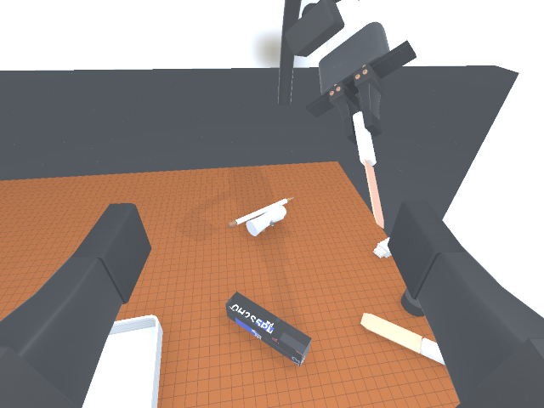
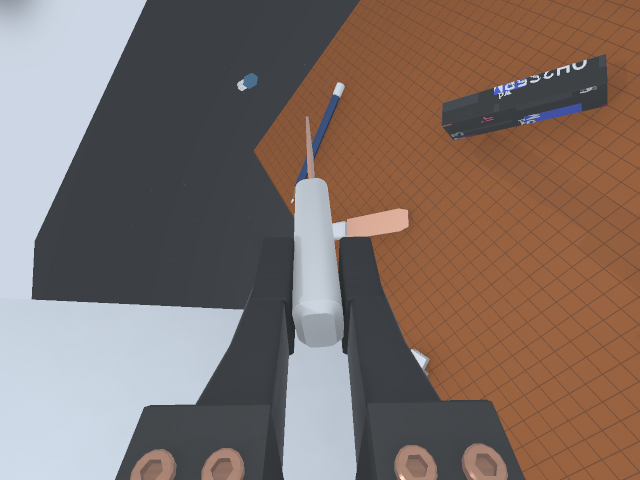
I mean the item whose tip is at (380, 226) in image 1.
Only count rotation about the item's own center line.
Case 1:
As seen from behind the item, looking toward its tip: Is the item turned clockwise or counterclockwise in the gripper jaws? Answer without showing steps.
counterclockwise
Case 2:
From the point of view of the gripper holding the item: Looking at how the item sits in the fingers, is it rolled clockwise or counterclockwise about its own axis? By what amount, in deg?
6 deg counterclockwise
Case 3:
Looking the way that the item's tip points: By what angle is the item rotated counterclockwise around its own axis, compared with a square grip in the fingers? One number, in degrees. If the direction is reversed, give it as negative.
6
